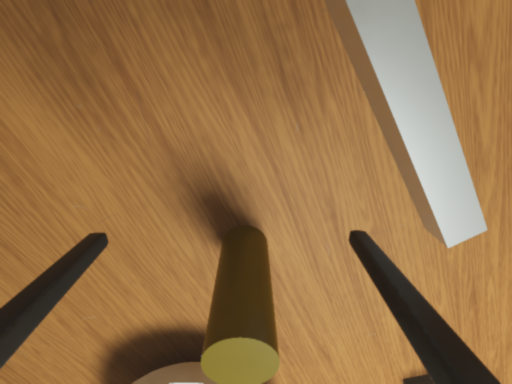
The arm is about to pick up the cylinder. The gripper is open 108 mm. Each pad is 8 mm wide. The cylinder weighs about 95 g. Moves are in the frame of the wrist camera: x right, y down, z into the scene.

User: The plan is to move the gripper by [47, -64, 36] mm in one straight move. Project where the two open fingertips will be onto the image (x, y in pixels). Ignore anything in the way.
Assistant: [224, 118] and [404, 118]

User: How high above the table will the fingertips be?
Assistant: 18 mm

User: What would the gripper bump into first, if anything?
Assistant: The steel bar

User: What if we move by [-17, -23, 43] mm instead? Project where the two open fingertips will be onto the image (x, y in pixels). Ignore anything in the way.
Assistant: [122, 187] and [296, 186]

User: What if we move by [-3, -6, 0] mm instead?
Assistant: [99, 223] and [341, 221]

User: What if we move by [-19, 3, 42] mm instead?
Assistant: [117, 230] and [293, 229]

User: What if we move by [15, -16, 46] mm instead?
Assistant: [175, 198] and [345, 197]

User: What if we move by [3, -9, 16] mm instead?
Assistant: [133, 215] and [343, 213]

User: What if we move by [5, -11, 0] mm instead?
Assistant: [117, 213] and [359, 211]

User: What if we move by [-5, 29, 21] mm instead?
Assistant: [122, 286] and [325, 284]

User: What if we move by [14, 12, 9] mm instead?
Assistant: [147, 260] and [369, 257]
